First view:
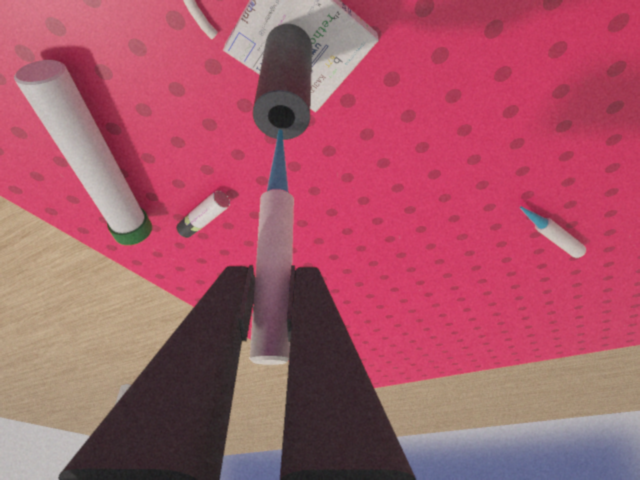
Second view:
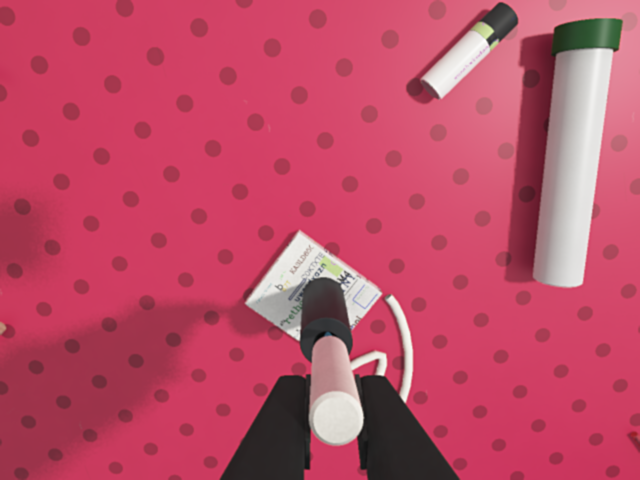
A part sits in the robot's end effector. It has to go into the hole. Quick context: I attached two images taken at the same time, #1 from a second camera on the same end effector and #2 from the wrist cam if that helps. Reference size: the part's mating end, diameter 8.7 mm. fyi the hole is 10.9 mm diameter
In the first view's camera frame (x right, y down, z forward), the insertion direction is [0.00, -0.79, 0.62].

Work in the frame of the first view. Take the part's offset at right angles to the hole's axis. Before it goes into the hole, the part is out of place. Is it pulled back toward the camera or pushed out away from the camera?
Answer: Pushed out
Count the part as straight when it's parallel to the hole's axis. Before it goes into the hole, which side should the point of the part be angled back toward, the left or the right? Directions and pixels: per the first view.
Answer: It should be angled back toward the right.
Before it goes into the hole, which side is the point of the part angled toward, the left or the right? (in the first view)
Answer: It's angled toward the left.
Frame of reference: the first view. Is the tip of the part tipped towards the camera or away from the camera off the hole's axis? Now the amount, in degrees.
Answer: Towards, 13°
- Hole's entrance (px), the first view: [281, 117]
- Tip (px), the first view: [280, 130]
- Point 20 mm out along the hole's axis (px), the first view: [277, 149]
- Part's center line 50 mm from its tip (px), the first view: [275, 244]
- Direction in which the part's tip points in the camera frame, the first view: [-0.01, -0.90, 0.43]
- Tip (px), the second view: [327, 334]
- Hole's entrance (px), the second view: [326, 343]
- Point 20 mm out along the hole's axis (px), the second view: [327, 366]
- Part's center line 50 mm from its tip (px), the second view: [331, 368]
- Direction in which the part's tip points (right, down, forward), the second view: [0.01, 0.00, 1.00]
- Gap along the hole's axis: 2 mm
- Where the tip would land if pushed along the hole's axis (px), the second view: [327, 332]
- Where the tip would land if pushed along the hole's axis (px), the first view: [280, 128]
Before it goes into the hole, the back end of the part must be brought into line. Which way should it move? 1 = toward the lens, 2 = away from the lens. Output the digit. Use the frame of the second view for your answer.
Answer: 2
